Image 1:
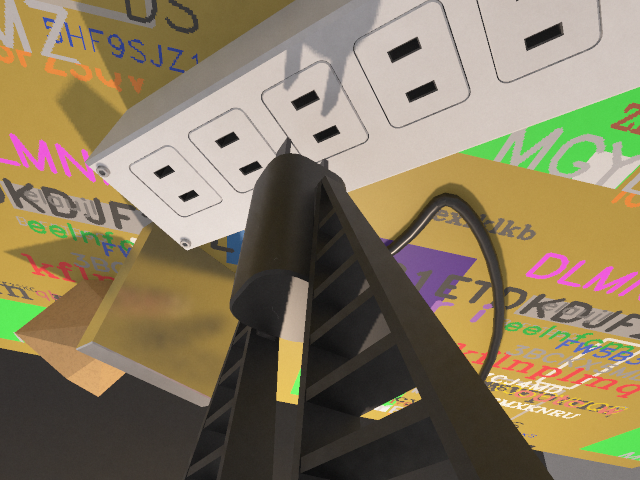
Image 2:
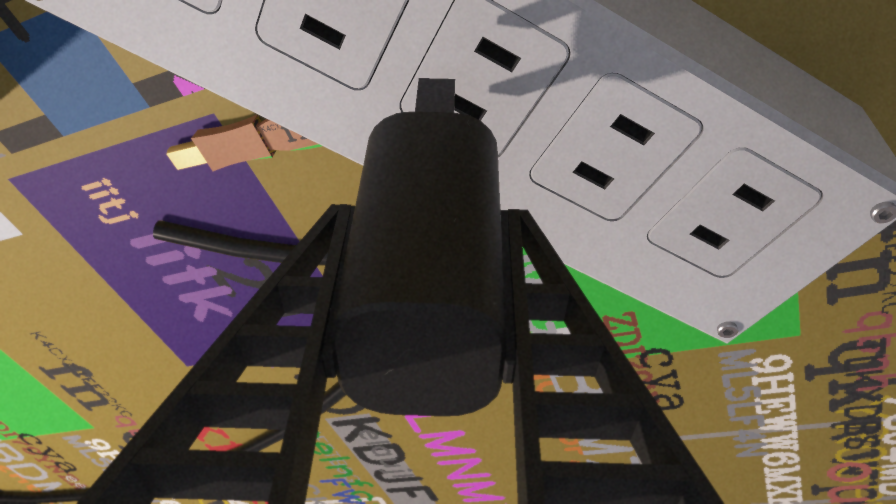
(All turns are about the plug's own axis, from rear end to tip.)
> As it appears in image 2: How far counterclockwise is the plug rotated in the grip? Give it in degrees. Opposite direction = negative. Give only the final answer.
0
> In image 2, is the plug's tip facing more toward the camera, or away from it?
away
